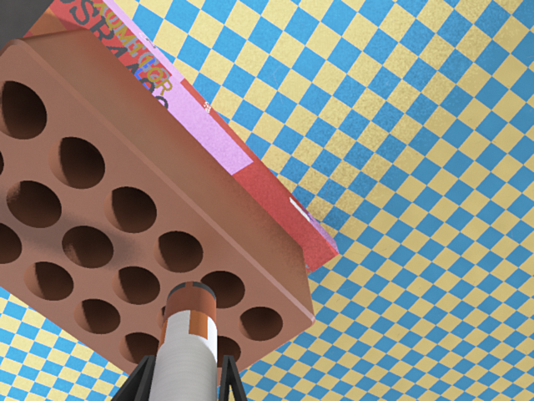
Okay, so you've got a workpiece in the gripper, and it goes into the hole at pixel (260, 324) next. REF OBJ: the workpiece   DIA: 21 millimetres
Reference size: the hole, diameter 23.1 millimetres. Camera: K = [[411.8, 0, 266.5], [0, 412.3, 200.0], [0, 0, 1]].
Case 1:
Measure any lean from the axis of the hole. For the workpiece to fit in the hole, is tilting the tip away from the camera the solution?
No
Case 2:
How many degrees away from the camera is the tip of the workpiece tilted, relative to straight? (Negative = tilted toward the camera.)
6°
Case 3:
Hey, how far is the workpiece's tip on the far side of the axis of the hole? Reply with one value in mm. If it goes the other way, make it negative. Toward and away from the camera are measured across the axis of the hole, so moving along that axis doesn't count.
-27.5
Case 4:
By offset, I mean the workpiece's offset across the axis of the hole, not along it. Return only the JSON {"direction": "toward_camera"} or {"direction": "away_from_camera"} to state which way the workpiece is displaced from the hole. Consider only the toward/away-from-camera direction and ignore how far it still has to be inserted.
{"direction": "toward_camera"}
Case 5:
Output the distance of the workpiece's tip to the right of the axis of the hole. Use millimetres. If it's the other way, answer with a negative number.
-32.9
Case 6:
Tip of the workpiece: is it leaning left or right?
Left.
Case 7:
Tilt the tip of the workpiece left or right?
Right
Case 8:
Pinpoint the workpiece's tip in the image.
[191, 301]
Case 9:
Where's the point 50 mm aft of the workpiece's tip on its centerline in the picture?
[184, 393]
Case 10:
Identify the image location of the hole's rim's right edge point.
[282, 325]
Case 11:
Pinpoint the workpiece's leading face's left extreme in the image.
[166, 301]
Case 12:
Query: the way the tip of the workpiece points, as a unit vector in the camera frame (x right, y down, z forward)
[-0.12, -0.35, 0.93]
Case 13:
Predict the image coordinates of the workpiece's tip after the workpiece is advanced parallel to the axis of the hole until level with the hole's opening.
[197, 275]
